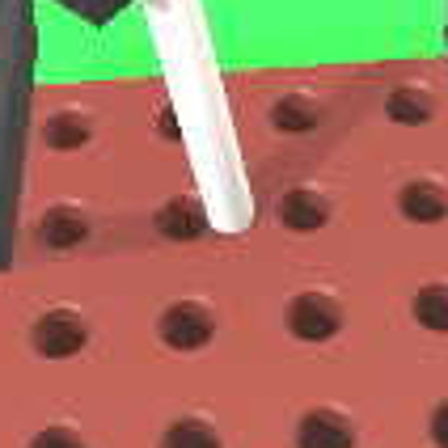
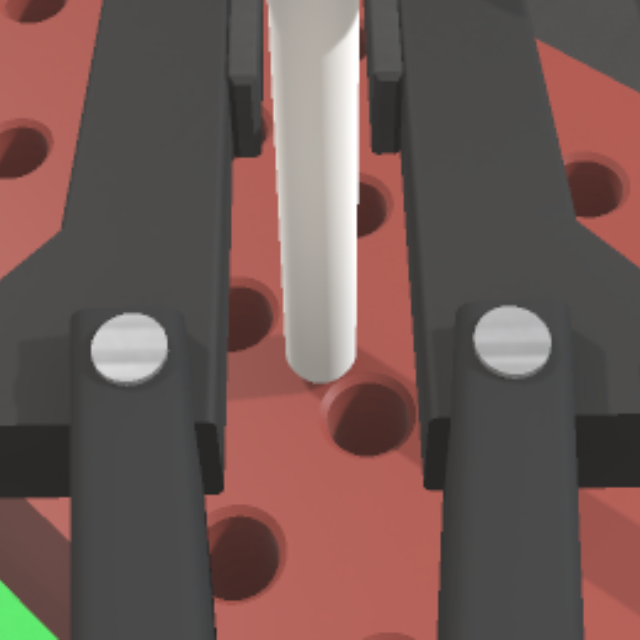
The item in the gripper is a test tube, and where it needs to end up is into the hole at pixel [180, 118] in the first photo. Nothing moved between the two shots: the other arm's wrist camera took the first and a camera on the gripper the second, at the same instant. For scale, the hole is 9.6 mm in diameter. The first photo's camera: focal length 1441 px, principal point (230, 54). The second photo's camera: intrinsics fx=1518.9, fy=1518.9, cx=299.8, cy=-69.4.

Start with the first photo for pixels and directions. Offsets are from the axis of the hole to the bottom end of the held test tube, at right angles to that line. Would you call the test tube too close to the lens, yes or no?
Yes
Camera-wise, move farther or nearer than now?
Farther
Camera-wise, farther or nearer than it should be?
Nearer
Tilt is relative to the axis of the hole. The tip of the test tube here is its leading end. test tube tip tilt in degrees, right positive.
6
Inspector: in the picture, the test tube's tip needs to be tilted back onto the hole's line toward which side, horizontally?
Left
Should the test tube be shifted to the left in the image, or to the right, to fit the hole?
It should be shifted to the left.
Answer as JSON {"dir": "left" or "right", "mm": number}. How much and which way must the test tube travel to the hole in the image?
{"dir": "left", "mm": 7.3}
